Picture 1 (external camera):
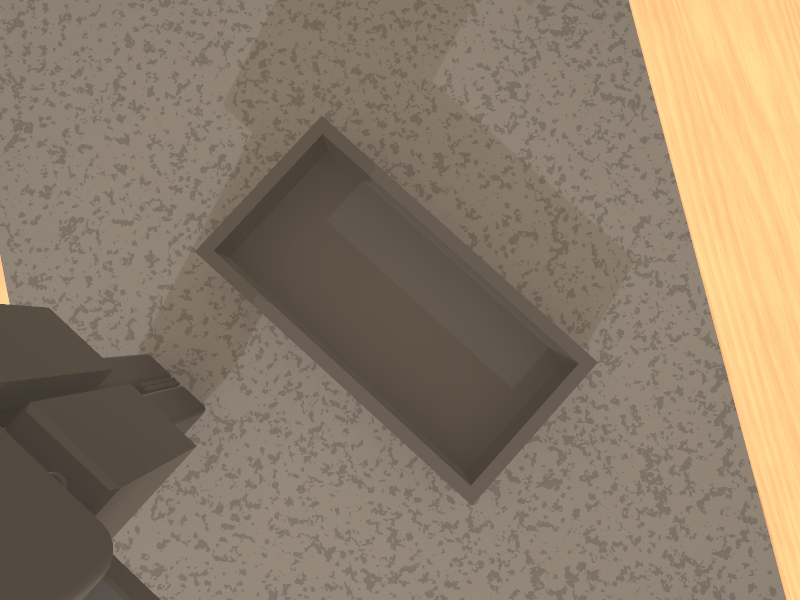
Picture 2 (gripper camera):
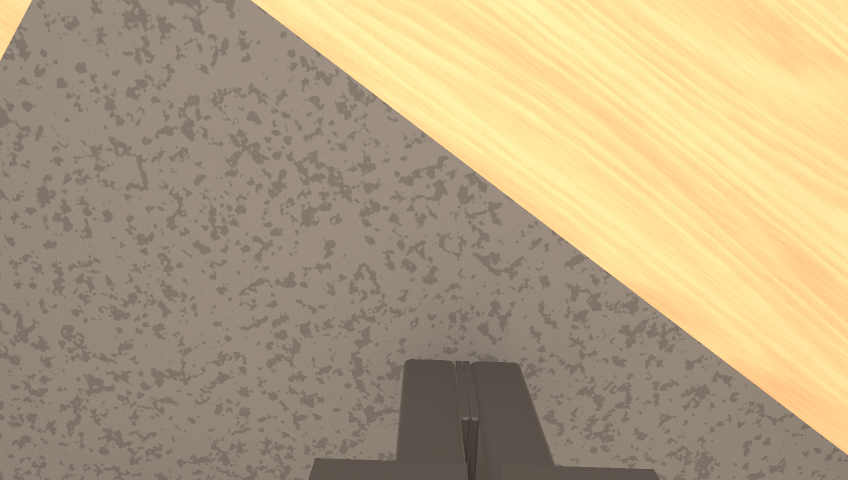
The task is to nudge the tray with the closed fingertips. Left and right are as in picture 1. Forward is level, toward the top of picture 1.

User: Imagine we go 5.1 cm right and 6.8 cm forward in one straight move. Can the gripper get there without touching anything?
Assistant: No
